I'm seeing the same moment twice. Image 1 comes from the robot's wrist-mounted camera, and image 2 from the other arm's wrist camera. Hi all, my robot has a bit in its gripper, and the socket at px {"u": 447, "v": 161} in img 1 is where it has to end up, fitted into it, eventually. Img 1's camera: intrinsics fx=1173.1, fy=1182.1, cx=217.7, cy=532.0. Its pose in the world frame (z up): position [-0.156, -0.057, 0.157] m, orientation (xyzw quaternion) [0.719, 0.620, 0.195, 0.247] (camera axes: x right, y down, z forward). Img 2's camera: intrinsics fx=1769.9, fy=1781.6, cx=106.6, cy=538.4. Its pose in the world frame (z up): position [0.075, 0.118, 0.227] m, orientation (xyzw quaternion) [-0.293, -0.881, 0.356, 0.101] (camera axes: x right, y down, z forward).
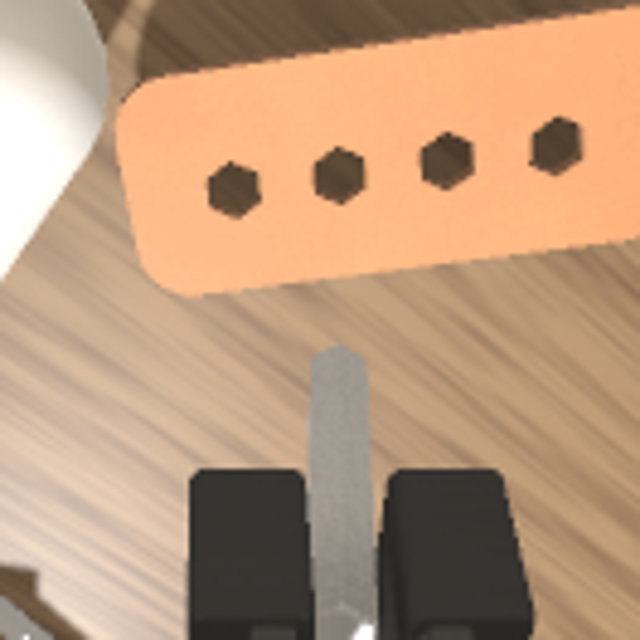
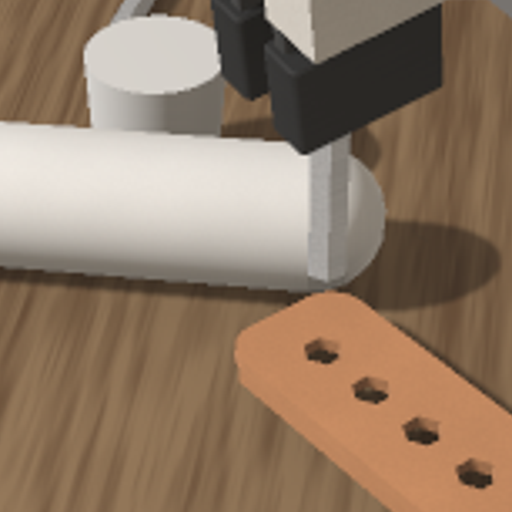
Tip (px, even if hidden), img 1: (337, 370)
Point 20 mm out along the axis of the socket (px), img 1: (470, 223)
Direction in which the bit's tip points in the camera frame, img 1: [0.08, -0.60, 0.79]
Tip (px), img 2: (326, 271)
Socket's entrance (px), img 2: (423, 430)
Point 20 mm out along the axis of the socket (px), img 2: (434, 344)
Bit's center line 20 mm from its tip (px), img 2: (329, 169)
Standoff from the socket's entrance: 30.5 mm
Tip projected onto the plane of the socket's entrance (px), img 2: (316, 406)
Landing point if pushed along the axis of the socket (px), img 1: (325, 258)

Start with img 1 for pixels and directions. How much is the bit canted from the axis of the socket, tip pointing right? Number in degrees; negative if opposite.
3

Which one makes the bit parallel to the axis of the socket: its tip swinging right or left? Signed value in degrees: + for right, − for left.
-3

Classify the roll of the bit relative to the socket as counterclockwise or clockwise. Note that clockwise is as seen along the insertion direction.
Clockwise

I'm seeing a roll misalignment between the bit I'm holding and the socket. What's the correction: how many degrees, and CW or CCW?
9° CCW

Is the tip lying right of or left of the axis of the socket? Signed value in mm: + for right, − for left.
-18.0

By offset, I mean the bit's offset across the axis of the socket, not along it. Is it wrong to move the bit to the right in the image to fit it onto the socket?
No

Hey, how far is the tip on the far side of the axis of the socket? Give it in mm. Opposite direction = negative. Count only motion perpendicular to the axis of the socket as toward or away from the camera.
8.2

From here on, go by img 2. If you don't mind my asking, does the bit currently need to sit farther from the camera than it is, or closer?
closer

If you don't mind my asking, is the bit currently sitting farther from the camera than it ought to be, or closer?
farther
